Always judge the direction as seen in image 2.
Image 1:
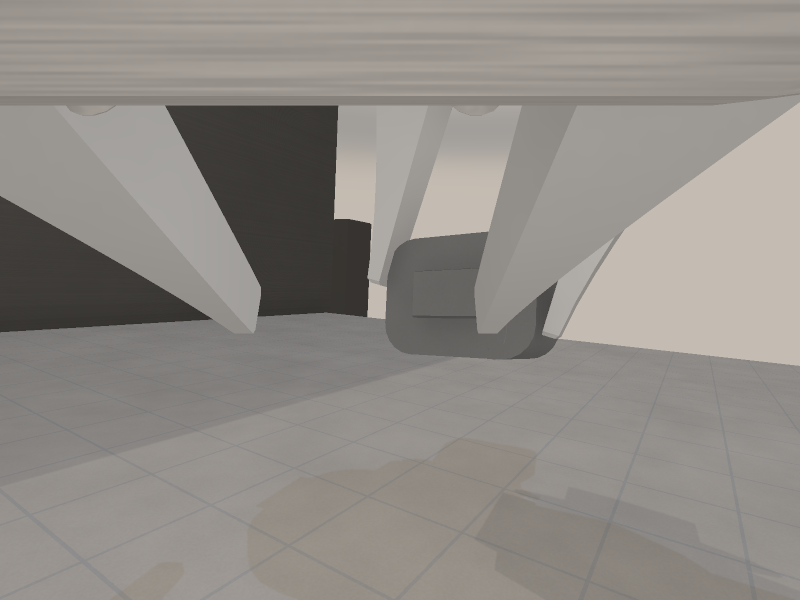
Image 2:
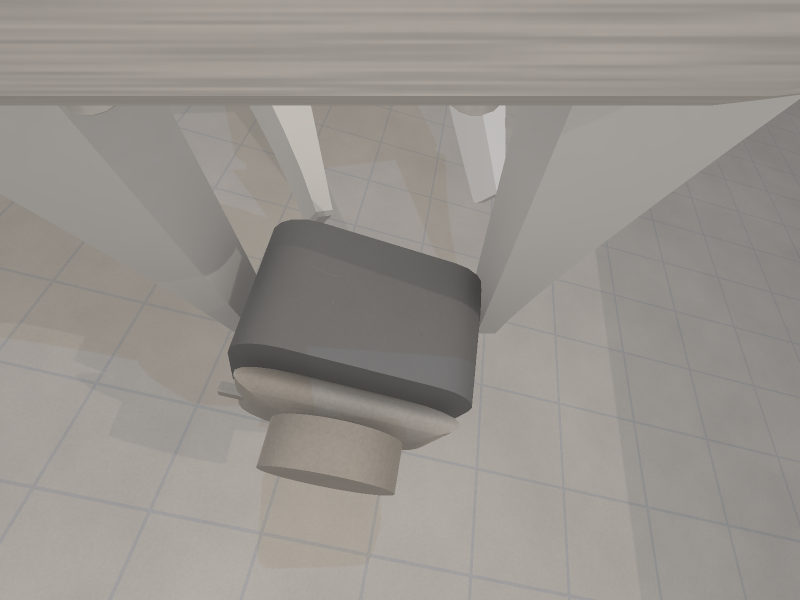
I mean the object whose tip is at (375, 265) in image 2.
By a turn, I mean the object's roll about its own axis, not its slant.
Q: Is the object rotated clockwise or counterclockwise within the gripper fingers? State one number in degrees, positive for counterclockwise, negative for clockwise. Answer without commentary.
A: -16
